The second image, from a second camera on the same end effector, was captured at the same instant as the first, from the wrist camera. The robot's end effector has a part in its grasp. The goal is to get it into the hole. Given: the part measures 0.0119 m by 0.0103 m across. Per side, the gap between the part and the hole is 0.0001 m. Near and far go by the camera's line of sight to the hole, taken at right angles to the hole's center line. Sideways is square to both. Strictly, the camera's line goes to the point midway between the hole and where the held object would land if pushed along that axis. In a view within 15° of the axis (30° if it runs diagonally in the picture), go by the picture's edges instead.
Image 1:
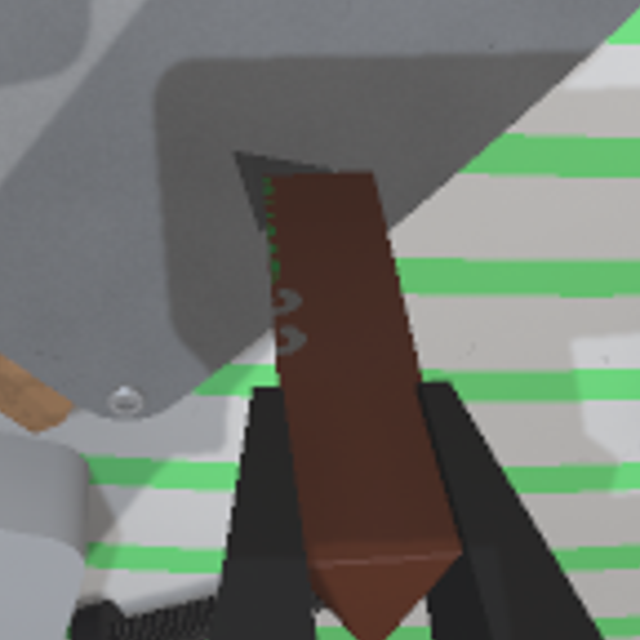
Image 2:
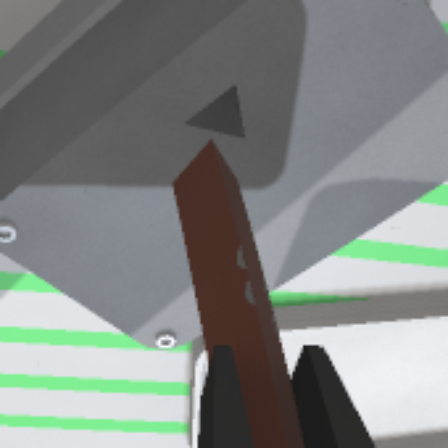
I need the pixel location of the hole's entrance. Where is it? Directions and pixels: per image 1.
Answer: (276, 185)
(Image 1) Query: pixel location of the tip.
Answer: (318, 200)
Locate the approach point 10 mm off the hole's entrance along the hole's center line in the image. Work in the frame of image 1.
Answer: (283, 234)
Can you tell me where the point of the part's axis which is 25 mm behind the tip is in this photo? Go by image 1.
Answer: (336, 324)
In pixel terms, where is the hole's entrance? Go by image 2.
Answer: (221, 115)
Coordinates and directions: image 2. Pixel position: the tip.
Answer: (207, 167)
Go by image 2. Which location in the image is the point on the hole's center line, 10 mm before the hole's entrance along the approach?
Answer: (231, 148)
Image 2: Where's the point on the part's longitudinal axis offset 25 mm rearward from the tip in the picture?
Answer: (235, 280)
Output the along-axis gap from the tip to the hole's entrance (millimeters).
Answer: 10
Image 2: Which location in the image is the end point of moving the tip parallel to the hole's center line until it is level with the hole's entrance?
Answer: (198, 134)
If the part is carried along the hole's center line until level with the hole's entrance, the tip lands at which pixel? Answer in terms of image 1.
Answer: (309, 153)
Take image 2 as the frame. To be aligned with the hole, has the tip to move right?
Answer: Yes
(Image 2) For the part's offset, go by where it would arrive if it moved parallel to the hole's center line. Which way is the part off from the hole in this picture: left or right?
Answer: left
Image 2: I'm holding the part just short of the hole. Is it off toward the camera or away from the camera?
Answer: It's off away from the camera.
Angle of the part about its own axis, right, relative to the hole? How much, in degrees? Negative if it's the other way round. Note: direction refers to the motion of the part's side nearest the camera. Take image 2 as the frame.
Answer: -16.2
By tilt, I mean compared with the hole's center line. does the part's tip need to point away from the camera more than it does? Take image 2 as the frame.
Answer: yes
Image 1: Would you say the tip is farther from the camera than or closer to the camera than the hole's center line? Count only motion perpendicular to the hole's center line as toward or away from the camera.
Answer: Closer
